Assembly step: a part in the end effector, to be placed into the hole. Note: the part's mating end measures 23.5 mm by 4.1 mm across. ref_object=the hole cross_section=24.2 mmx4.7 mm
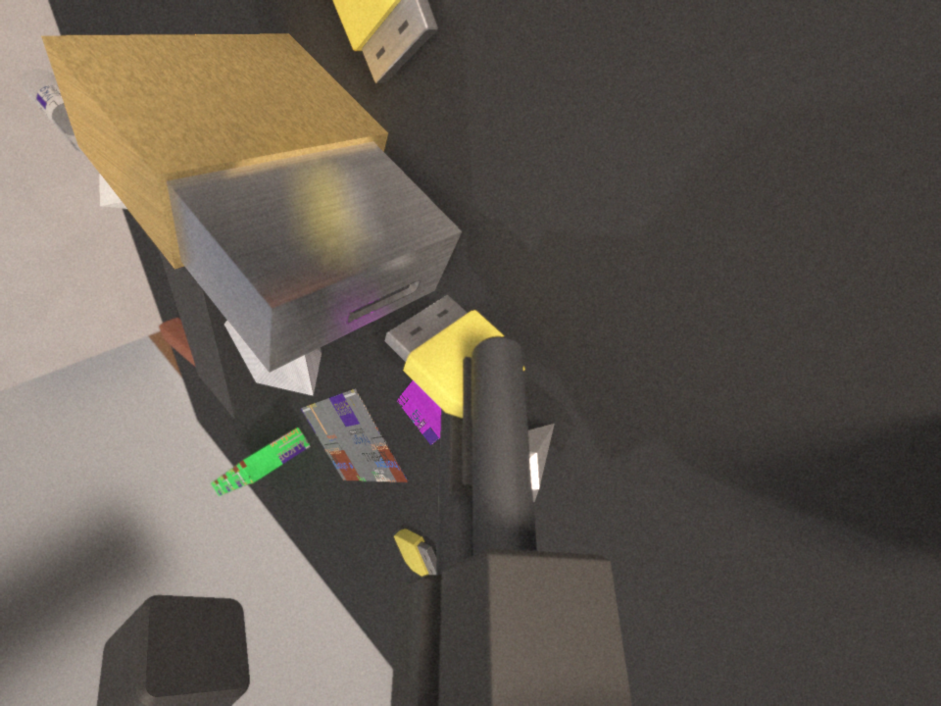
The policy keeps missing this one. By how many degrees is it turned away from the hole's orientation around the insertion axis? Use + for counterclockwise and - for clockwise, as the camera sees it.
2°
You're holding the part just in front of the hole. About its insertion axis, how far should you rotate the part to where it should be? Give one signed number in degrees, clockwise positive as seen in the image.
+2°
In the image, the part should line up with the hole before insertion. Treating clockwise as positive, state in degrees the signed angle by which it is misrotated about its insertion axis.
-2°
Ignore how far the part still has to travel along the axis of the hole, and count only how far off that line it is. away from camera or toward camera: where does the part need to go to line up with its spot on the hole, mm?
toward camera, 3 mm
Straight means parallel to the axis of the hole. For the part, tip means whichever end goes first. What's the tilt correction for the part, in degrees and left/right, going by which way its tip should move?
4° right
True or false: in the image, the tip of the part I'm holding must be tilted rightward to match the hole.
True
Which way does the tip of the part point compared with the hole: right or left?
Left
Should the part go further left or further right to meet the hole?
left
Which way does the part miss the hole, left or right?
right
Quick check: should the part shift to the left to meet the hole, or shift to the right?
It should shift to the left.
